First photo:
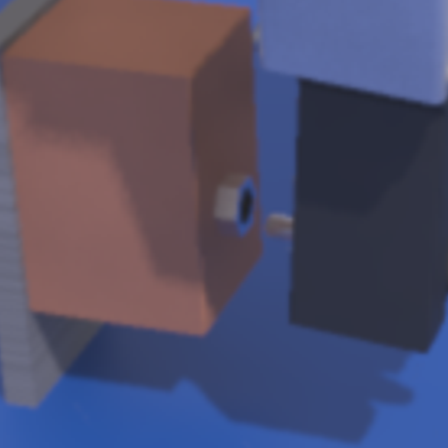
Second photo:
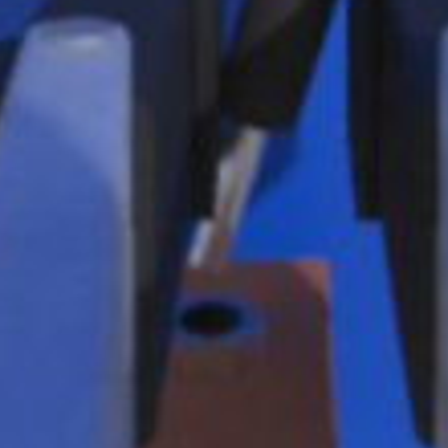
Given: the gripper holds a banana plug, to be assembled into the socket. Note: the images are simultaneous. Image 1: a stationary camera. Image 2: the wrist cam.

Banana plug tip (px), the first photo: [269, 225]
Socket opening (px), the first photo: [246, 206]
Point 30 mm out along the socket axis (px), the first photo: [415, 228]
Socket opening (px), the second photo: [210, 319]
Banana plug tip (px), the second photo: [205, 265]
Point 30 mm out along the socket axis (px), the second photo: [207, 29]
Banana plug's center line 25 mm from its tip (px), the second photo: [276, 44]
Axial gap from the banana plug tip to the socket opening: 3.9 mm
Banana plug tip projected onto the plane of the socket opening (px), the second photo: [206, 300]
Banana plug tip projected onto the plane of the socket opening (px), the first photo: [248, 222]
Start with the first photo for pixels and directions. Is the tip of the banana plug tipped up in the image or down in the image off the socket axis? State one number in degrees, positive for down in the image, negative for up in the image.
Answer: -5
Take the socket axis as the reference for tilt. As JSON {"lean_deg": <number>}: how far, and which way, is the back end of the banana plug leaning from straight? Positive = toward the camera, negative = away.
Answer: {"lean_deg": 16}
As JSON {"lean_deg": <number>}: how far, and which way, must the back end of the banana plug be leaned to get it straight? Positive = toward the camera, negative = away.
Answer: {"lean_deg": -16}
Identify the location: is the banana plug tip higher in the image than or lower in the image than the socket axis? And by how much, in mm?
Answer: Lower, 2.6 mm
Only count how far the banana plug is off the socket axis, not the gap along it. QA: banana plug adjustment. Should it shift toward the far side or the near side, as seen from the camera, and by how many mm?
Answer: Near side, 2.1 mm
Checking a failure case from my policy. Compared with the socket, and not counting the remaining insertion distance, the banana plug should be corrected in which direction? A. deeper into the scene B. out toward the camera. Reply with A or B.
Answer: B
